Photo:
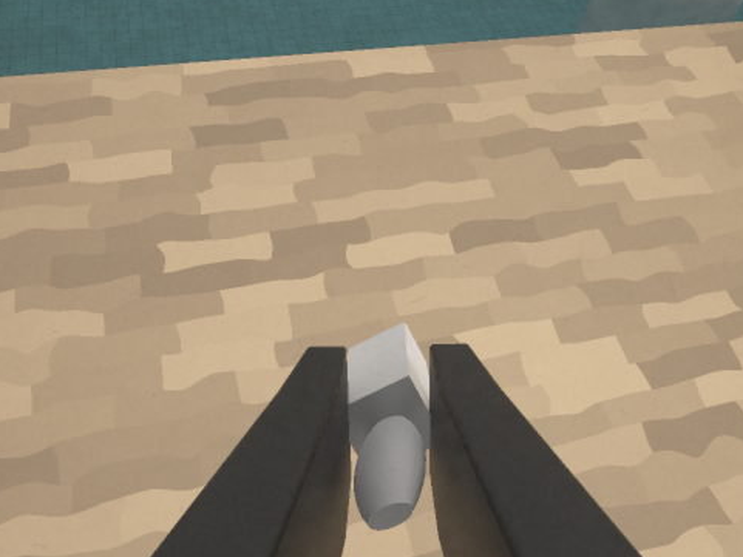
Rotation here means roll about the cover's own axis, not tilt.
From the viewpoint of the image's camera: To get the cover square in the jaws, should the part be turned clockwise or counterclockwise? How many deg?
Clockwise, 26°
